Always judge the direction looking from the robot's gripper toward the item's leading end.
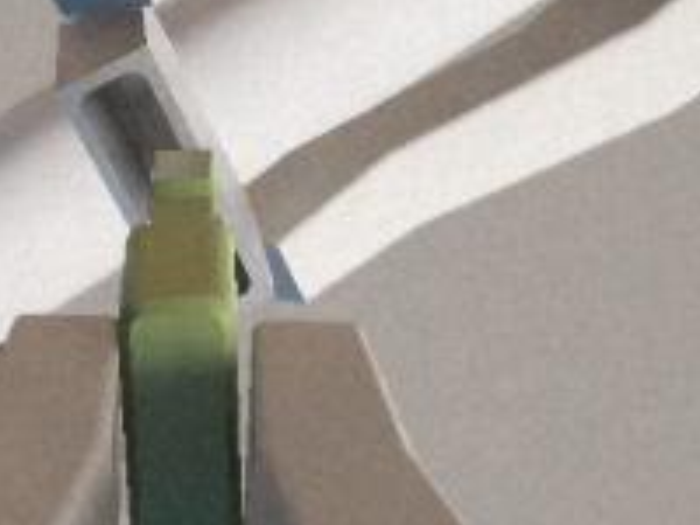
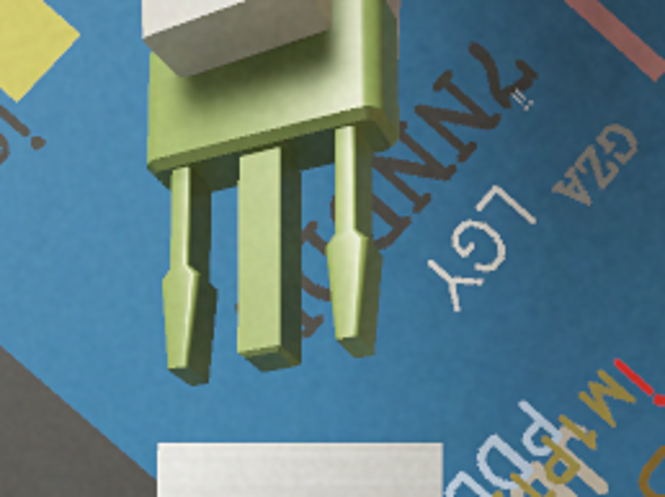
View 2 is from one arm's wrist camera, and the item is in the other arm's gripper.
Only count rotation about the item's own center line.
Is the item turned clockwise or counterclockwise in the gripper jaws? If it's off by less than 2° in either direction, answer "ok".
counterclockwise
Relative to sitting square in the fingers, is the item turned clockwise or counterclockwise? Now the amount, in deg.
3.8° counterclockwise
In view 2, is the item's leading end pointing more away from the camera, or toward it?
toward
